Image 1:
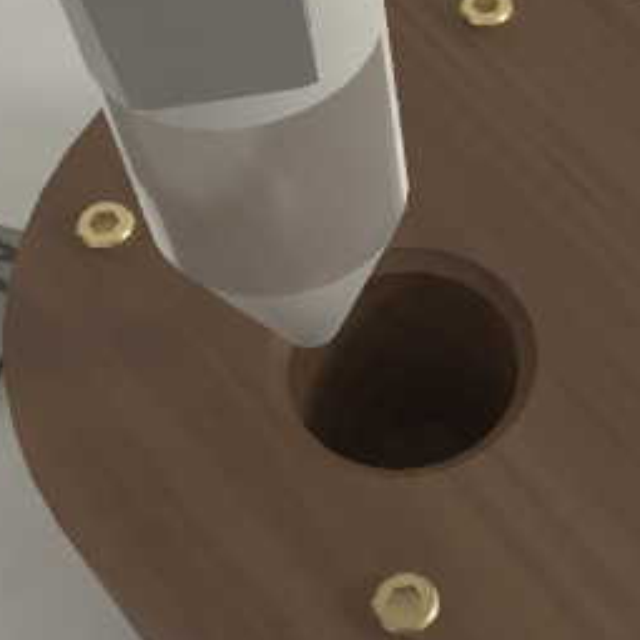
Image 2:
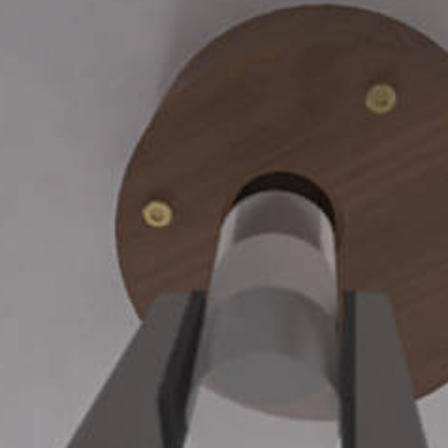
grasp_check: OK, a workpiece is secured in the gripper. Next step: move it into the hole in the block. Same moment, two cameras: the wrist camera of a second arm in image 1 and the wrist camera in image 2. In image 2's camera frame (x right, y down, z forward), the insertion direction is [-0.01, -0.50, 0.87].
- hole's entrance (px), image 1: [402, 357]
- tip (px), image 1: [311, 323]
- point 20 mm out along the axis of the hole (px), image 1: [376, 216]
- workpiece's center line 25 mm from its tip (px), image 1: [256, 111]
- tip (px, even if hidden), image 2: [279, 205]
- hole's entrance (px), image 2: [282, 225]
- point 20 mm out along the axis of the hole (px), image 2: [276, 271]
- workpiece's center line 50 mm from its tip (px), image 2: [270, 347]
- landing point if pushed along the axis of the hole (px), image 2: [281, 191]
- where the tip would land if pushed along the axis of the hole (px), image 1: [323, 368]

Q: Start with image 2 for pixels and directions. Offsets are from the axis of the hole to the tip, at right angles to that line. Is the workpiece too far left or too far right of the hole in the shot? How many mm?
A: Left, 0.9 mm

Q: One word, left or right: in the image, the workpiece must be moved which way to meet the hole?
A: right

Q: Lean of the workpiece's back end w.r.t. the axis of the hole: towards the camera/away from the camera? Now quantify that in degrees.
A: 0°

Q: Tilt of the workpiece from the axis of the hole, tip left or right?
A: left

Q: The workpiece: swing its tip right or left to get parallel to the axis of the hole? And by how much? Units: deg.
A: right, 2°

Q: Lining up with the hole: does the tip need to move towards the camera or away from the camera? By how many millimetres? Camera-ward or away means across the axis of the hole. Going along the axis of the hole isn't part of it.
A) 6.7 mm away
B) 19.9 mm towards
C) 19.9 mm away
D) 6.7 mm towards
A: A

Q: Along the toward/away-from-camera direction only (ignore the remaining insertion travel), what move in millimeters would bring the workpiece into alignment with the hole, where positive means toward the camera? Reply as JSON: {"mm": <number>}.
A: {"mm": -6.7}

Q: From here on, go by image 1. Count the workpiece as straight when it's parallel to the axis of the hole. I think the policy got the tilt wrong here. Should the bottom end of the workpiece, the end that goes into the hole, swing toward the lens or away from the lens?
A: away

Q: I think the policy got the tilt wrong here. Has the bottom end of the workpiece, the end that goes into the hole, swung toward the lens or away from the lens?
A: toward

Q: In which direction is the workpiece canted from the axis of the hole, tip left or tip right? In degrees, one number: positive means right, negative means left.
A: -1

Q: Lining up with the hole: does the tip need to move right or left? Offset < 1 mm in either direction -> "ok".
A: right

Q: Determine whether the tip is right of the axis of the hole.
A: no
